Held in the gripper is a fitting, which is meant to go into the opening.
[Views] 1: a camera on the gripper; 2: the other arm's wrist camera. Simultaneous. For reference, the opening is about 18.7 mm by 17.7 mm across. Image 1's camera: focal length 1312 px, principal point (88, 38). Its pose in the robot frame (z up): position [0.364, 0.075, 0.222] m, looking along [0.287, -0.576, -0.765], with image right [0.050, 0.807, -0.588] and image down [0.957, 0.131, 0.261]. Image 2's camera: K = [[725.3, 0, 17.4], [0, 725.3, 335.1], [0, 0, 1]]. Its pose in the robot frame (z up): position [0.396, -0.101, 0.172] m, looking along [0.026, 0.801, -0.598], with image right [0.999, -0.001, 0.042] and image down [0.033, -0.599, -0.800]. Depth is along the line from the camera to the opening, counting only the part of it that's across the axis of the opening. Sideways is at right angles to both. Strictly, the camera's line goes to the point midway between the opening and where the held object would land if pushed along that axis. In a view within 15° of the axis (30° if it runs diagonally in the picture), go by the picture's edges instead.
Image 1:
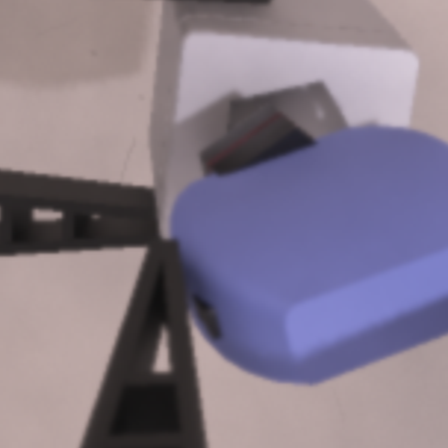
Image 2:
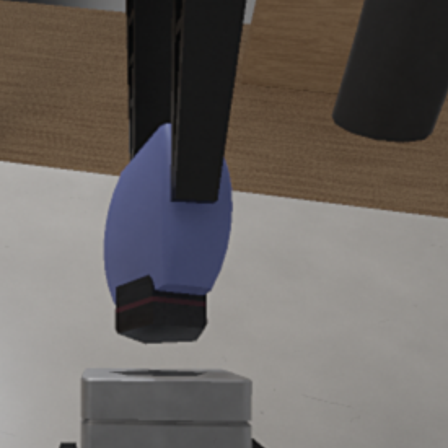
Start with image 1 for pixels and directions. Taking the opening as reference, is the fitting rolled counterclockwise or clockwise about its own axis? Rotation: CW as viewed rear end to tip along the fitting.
Counterclockwise

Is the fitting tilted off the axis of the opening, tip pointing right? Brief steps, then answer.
Tip at (259, 169)
30 mm back along its center line: (372, 283)
If it were straight, that would be at (298, 279)
The difference has a component of 67.7 px right
At about 10.34 px/mm, that's 67.7 / 10.34 = 6.5 mm
Its rear end leans asin(6.5 / 30) = 13° that way, so its tip points left
Final answer: No

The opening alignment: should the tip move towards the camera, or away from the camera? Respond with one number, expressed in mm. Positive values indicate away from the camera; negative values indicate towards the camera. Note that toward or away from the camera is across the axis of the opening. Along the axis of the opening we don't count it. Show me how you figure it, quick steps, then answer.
Image 1: tip at (259, 169), opening at (288, 149)
Image 2: tip at (163, 334), opening at (159, 373)
Let g be the gap along the axis, d the offset away from image 1's camera, and s the offset to the right in image 1
s ≈ -4.1 mm
In image 1 it looks 0.9 mm out along the axis: 0.36 g + 0.93 d + 0.03 s = 0.9
In image 2 it looks 6.9 mm out along the axis: 1.0 g + 0.03 d + 0.05 s = 6.9
Solving: g = 7.2 mm, d = -1.7 mm
Final answer: 1.7

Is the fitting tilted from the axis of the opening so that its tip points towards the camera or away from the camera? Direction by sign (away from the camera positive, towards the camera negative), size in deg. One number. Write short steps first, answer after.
Tip at (259, 169)
30 mm back along its center line: (372, 283)
If it were straight, that would be at (298, 279)
The difference has a component of 34.0 px away from the camera
At about 9.4 px/mm, that's 34.0 / 9.4 = 3.6 mm
Its rear end leans asin(3.6 / 30) = 7° that way, so its tip points towards the camera
Final answer: -7
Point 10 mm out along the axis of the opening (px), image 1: (300, 178)
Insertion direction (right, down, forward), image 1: [0.00, -0.26, 0.97]
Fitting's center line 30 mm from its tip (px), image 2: (161, 181)
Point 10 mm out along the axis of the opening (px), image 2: (159, 319)
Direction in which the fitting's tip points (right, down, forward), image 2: [-0.04, 0.97, -0.23]
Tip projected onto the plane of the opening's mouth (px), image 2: (163, 374)
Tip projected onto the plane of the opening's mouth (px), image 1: (252, 149)

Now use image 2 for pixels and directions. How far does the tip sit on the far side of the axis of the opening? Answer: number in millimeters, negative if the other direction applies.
-4.4

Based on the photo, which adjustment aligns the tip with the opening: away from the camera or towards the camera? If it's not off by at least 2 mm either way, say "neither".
Away
